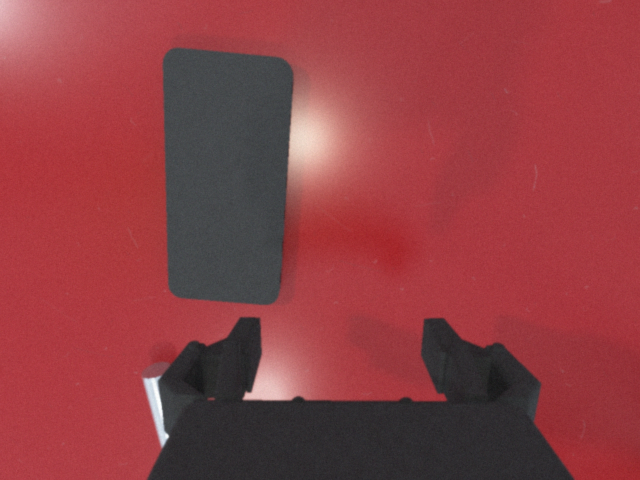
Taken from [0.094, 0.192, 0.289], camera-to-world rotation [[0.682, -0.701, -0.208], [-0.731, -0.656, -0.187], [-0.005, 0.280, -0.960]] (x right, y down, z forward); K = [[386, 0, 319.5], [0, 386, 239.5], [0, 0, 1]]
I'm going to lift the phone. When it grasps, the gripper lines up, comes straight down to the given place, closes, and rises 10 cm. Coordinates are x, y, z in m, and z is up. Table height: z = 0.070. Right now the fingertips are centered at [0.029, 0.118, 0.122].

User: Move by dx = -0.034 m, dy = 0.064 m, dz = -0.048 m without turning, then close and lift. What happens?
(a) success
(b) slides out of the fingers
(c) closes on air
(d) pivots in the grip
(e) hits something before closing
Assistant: a

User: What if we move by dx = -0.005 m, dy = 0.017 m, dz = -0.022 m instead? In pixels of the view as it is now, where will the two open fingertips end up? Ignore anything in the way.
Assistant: [237, 301] and [383, 302]

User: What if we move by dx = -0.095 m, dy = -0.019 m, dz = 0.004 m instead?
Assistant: [170, 476] and [316, 477]

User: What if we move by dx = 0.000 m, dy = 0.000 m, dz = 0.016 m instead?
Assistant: [256, 354] and [431, 356]

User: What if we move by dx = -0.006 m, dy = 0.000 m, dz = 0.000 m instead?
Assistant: [253, 343] and [413, 344]
